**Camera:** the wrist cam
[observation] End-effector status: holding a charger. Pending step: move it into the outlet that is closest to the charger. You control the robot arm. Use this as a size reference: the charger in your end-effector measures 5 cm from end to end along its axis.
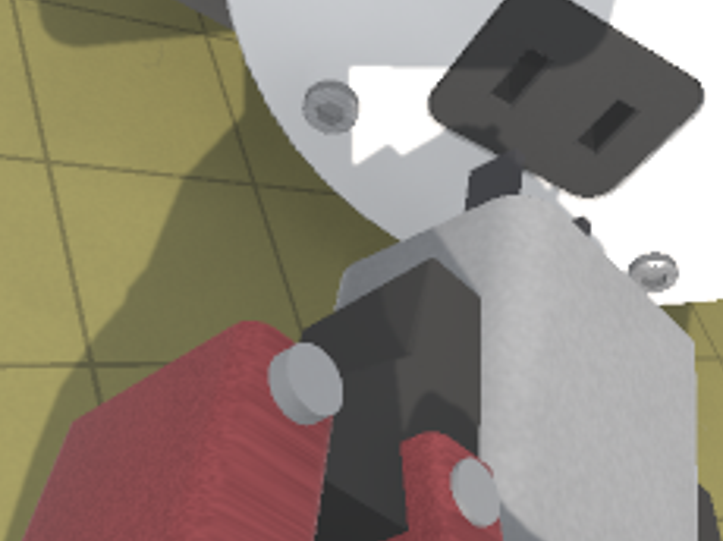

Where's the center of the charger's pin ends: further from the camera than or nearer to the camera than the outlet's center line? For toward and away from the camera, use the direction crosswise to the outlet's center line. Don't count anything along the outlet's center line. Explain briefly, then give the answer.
Tip at (531, 194), outlet at (563, 104)
Gap along the axis ≈ 12.1 mm
Pushed straight in, it lands at (528, 125)
Its miss has a component of 18.1 px further from the camera
Scale that way ≈ 6.76 px/mm
Offset = 18.1 / 6.76 = 2.7 mm
Answer: further

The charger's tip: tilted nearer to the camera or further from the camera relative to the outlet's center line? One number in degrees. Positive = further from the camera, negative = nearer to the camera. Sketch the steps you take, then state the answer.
Tip at (531, 194)
30 mm back along its center line: (508, 428)
If it were straight, that would be at (541, 412)
The difference has a component of 16.3 px further from the camera
At about 6.15 px/mm, that's 16.3 / 6.15 = 2.7 mm
Its rear end leans asin(2.7 / 30) = 5° that way, so its tip points nearer to the camera
Answer: -5

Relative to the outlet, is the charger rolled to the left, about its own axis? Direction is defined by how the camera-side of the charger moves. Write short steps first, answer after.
Across its tip, its midline runs from (509, 204) to (555, 183)
Matched to the outlet, that would run from (515, 208) to (549, 179)
So it's rolled about 17° to the right
Answer: no

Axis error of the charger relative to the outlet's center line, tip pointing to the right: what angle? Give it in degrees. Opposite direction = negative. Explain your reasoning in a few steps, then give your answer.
Tip at (531, 194)
30 mm back along its center line: (508, 428)
If it were straight, that would be at (541, 412)
The difference has a component of 34.5 px to the left
At about 10.63 px/mm, that's 34.5 / 10.63 = 3.2 mm
Its rear end leans asin(3.2 / 30) = 6° that way, so its tip points to the right
Answer: 6

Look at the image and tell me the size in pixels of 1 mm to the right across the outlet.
8.7

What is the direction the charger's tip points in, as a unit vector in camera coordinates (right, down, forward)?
[0.14, -0.82, 0.56]

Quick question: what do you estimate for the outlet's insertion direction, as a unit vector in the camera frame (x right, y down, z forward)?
[0.05, -0.76, 0.65]
